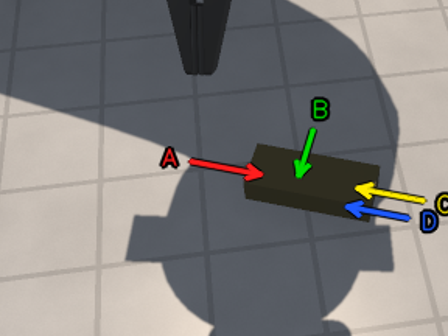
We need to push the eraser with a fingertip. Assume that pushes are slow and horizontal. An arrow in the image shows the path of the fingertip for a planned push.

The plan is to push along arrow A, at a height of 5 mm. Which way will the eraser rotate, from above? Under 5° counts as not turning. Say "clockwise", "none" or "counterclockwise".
none
